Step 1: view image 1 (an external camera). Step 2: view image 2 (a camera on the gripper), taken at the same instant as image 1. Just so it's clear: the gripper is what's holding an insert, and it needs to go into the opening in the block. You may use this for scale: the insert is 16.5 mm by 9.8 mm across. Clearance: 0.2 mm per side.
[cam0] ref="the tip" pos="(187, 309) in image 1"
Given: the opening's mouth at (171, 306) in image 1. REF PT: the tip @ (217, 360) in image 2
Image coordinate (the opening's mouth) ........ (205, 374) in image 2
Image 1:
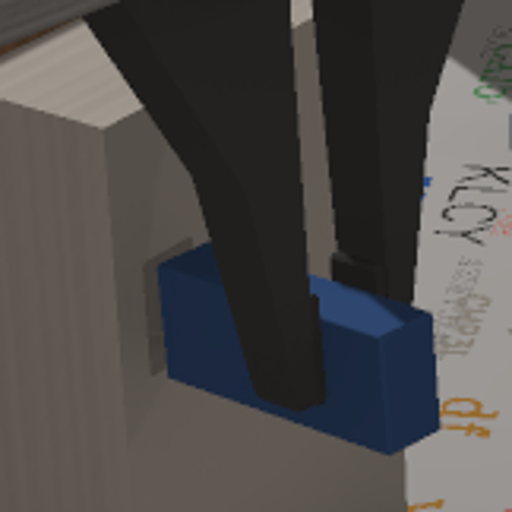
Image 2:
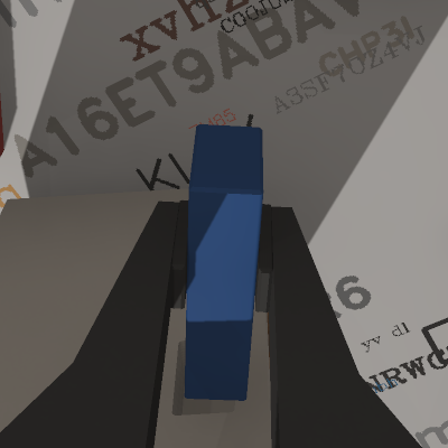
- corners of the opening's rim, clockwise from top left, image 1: (142, 263), (192, 235), (199, 348), (150, 378)
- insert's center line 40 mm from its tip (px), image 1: (407, 383)
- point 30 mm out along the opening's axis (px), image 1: (350, 363)
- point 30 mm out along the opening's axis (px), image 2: (188, 230)
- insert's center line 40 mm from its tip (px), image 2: (227, 160)
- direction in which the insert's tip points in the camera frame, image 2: [-0.06, 0.85, 0.52]
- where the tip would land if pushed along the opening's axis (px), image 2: (219, 382)
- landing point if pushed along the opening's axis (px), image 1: (158, 300)

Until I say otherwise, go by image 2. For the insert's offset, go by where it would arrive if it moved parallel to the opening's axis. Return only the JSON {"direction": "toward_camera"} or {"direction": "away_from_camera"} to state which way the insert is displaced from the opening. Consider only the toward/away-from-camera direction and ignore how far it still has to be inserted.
{"direction": "toward_camera"}

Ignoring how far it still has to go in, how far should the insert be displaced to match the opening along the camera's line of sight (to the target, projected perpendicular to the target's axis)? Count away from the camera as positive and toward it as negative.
+2.3 mm

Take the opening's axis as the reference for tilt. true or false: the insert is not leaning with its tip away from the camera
false

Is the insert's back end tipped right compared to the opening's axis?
yes

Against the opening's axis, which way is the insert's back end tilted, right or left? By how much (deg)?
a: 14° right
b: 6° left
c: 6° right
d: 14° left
c

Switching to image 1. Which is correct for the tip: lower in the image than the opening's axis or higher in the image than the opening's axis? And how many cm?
higher, 0.03 cm

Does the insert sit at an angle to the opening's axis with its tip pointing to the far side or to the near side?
far side

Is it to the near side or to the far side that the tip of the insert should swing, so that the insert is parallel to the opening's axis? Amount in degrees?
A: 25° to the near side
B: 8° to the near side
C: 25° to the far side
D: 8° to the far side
B
